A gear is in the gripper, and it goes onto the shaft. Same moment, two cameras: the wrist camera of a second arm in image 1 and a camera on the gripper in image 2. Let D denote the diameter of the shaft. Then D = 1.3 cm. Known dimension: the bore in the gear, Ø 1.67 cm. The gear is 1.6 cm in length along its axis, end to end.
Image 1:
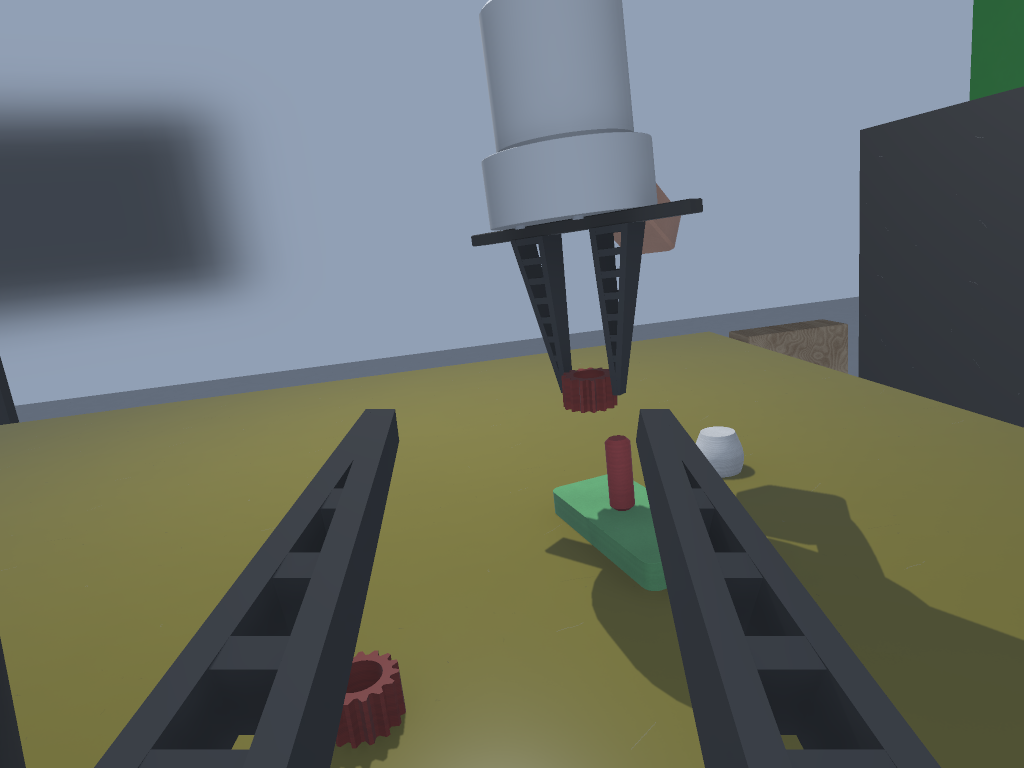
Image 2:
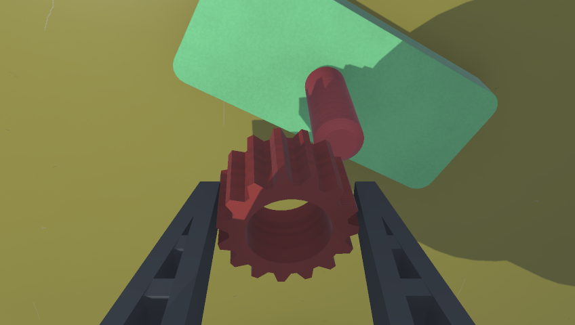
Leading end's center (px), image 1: (590, 404)
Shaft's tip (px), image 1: (617, 437)
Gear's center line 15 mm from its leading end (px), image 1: (588, 376)
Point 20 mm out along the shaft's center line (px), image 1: (614, 399)
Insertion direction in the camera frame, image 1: [0.11, 0.97, 0.22]
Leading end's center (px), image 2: (283, 181)
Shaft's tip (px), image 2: (339, 144)
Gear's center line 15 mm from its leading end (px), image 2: (288, 228)
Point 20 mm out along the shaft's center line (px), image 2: (352, 193)
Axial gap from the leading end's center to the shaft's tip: 1.59 cm
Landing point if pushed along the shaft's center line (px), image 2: (281, 143)
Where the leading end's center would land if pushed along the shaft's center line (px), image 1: (593, 434)
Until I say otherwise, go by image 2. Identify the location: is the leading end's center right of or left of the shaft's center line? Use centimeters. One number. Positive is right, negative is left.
-1.45
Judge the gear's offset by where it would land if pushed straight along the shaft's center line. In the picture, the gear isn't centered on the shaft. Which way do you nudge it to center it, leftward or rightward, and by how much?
Rightward, 14.5 mm
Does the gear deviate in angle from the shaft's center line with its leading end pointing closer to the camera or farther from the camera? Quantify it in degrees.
Closer, 1 degree
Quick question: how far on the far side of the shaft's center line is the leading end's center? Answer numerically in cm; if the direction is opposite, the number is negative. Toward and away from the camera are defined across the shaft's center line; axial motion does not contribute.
-0.28
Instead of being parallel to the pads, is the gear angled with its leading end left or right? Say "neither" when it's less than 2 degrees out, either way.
Left
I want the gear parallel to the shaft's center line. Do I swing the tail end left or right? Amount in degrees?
Left, 2 degrees
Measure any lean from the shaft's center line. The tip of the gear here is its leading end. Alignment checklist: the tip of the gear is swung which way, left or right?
left
